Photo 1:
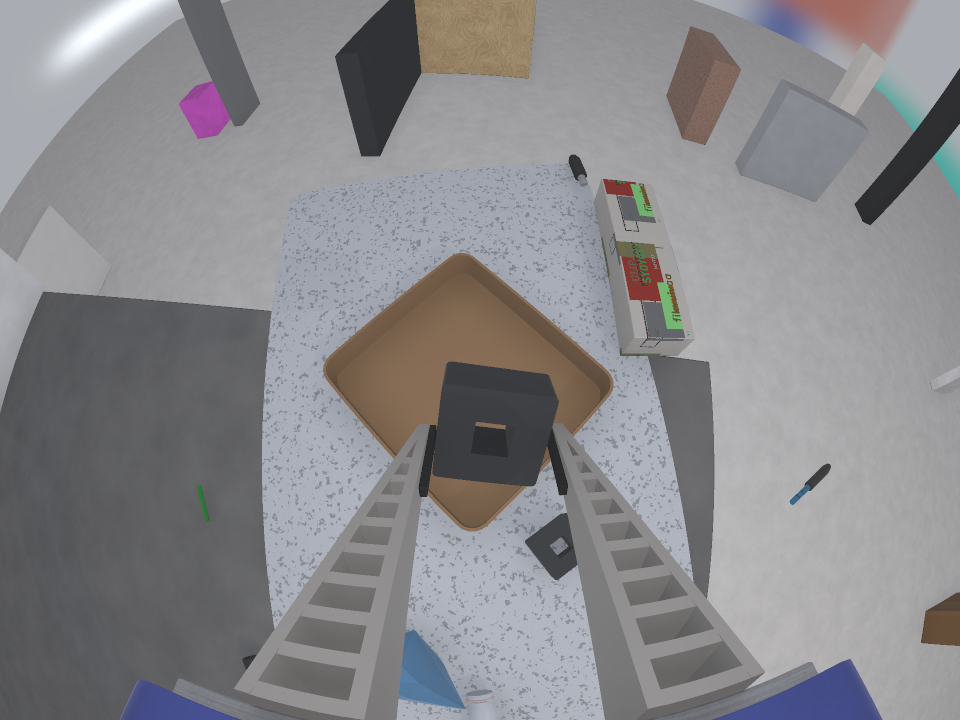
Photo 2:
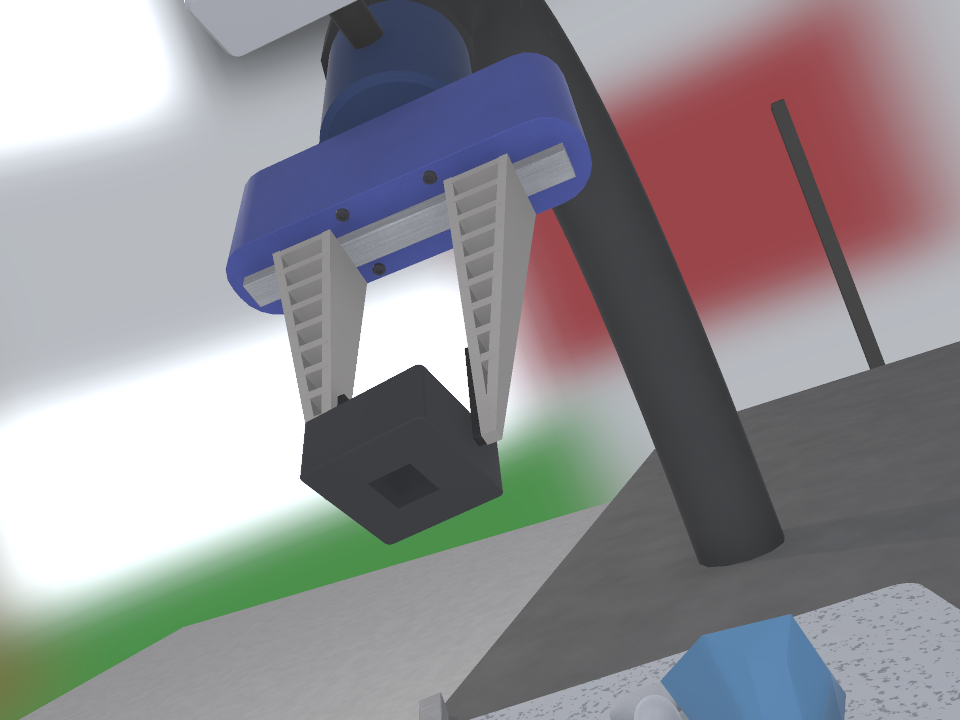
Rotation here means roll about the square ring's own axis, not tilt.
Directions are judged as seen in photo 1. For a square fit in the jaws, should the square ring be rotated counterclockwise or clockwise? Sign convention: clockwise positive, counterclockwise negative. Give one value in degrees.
-9
